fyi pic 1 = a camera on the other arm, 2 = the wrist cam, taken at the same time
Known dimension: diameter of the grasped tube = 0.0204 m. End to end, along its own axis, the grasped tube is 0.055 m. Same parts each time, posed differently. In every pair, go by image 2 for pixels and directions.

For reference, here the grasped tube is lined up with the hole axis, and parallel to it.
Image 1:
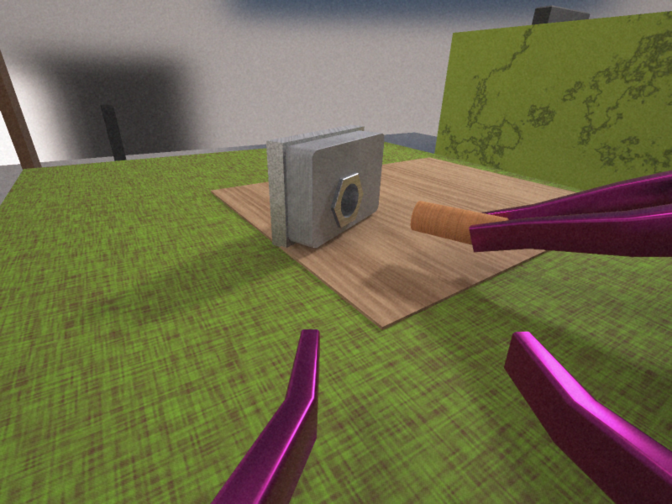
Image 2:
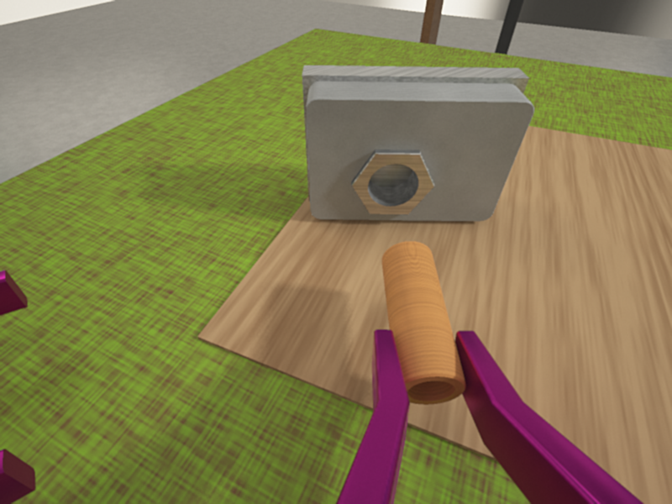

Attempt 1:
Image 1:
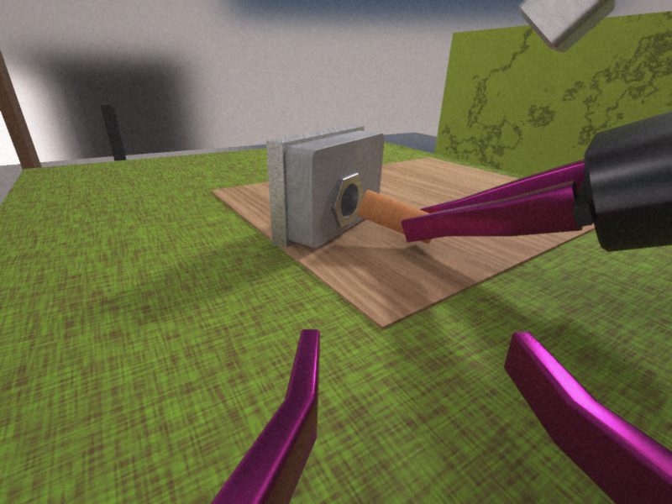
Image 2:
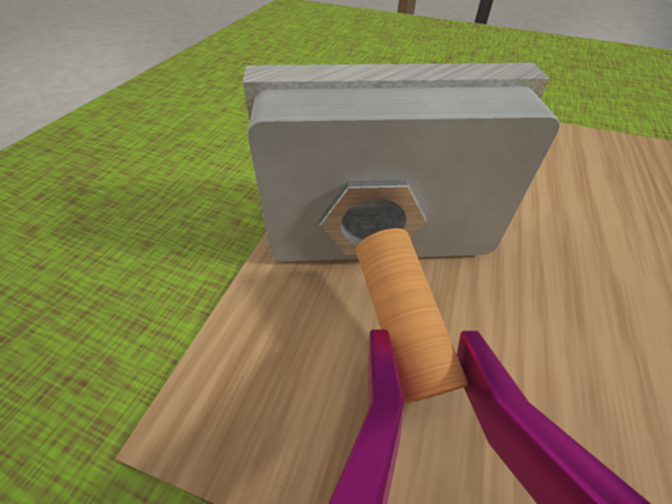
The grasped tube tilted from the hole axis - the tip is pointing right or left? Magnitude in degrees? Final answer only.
8° left
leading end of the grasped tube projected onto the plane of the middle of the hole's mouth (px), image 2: (378, 223)
